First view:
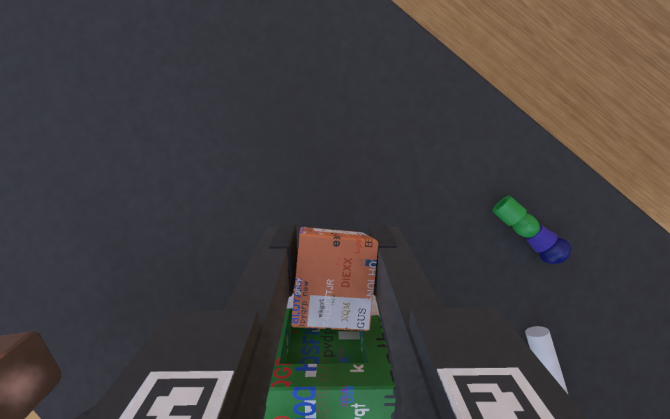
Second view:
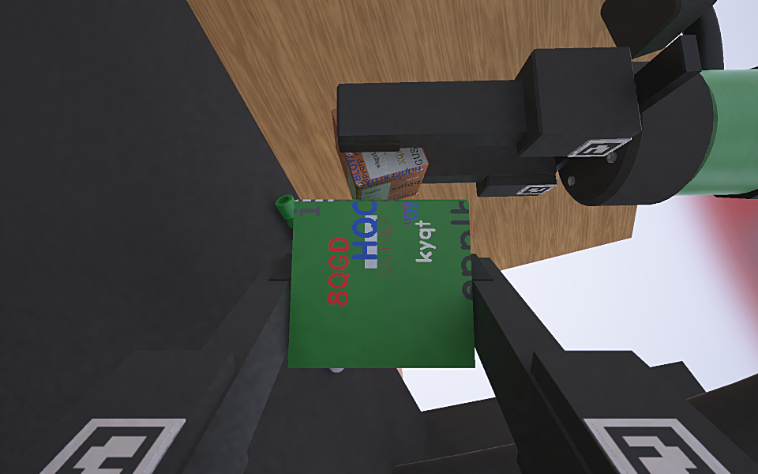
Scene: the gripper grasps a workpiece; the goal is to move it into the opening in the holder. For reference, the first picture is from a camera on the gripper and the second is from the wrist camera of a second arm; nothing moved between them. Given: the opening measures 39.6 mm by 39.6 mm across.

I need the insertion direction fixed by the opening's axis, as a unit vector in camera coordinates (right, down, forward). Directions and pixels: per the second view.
[0.00, 0.99, -0.16]
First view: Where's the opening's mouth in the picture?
[324, 332]
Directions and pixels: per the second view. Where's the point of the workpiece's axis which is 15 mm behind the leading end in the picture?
[380, 163]
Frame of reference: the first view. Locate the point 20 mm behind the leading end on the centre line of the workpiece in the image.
[331, 274]
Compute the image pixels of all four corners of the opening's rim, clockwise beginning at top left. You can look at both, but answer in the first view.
[289, 308], [359, 307], [367, 363], [278, 364]
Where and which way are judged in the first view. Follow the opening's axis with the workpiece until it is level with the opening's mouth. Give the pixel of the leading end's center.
[327, 337]
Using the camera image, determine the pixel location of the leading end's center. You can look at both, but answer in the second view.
[390, 190]
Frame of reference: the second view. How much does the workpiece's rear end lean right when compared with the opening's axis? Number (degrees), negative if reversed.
-18
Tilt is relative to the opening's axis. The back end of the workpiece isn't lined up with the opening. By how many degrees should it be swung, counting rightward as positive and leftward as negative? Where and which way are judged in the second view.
+18°
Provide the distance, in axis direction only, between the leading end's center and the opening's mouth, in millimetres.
12.8
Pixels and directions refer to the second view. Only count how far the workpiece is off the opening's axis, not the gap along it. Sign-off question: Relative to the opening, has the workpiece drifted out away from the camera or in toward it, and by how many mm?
Out away from the camera, 1.8 mm
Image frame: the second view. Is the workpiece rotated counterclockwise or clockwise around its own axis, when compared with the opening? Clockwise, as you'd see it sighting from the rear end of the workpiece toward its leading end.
Counterclockwise
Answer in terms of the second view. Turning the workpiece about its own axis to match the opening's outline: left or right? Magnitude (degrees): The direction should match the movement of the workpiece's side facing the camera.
4° left
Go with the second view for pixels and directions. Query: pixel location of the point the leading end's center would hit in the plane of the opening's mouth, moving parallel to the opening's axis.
[390, 216]
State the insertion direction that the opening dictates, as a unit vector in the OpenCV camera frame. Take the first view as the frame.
[0.00, 0.94, 0.33]
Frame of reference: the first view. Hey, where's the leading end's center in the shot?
[327, 315]
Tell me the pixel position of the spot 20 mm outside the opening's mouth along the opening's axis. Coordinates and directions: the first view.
[323, 298]
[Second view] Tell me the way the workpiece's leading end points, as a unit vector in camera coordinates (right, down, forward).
[0.31, 0.92, -0.25]
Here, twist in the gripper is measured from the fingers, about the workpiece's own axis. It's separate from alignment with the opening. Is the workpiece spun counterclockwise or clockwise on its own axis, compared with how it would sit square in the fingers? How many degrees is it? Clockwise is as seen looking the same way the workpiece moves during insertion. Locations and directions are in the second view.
5° counterclockwise
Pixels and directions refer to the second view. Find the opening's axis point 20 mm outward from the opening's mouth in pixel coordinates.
[383, 175]
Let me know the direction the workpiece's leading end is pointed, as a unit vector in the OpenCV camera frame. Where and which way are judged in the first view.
[-0.10, 1.00, 0.02]
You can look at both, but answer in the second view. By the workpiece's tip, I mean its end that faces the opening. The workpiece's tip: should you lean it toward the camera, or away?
away
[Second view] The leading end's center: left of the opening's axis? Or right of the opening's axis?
Right
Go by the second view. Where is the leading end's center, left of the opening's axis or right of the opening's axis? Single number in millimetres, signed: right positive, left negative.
3.1
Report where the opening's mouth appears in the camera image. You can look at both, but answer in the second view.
[383, 215]
